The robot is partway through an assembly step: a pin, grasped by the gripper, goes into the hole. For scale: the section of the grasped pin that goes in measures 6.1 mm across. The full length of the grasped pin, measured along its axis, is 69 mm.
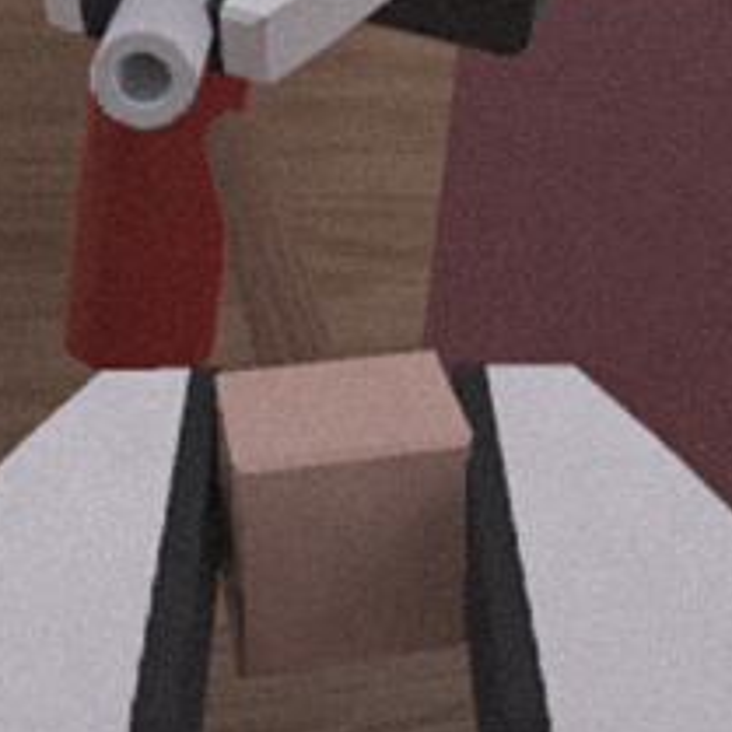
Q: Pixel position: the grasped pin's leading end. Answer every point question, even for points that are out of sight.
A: [232, 136]

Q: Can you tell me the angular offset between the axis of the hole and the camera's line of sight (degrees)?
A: 24 deg

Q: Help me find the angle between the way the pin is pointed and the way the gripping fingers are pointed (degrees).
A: 10 deg

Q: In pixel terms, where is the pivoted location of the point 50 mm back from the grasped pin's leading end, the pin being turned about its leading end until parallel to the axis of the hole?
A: [172, 427]

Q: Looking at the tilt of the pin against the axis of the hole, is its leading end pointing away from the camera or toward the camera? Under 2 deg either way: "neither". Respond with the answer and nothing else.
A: Away

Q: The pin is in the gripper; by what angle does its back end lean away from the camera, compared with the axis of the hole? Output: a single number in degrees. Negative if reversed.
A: -5

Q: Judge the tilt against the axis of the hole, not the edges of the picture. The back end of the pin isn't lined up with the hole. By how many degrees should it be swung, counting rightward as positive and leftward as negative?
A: -10°

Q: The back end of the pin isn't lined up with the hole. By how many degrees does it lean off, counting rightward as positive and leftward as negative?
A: +10°

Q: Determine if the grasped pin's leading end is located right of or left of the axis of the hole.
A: Right

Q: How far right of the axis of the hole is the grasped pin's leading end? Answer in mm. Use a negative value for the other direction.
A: 11.1
